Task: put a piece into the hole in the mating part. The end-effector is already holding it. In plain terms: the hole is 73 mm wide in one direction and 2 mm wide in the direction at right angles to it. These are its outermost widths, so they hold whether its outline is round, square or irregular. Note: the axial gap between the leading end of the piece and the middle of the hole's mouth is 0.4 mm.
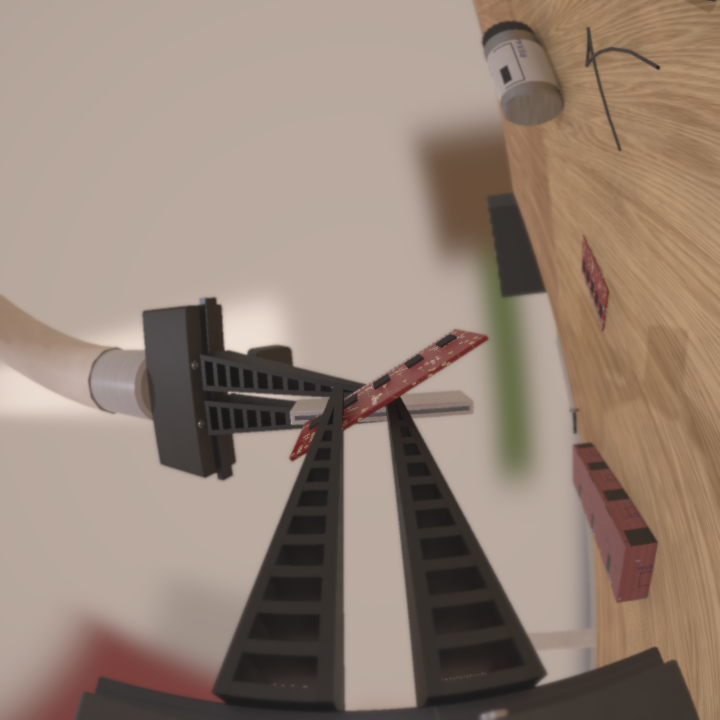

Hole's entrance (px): [383, 413]
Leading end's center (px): [380, 378]
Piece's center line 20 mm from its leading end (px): [383, 387]
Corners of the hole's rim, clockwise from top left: [297, 415], [466, 406], [466, 410], [298, 420]
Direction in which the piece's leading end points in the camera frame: [-0.01, -0.12, 0.99]
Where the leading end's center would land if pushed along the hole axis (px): [380, 378]
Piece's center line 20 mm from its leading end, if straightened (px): [383, 387]
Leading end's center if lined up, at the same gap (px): [383, 414]

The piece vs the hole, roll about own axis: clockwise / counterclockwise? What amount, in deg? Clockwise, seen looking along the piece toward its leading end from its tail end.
29° counterclockwise

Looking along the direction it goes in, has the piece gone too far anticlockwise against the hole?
Yes

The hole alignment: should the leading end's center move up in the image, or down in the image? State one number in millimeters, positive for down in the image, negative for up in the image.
15.0

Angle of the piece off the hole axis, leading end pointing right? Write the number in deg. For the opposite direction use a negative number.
0

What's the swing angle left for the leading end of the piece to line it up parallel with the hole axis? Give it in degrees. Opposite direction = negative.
0

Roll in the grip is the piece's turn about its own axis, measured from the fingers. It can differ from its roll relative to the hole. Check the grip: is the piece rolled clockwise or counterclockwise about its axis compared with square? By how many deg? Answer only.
29° counterclockwise

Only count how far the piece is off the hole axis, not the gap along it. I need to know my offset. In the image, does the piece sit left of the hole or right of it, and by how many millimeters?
Left of it, 1.3 mm

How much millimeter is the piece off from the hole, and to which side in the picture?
1.3 mm to the left

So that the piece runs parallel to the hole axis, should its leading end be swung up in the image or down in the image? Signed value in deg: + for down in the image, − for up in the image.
0
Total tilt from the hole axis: 0°
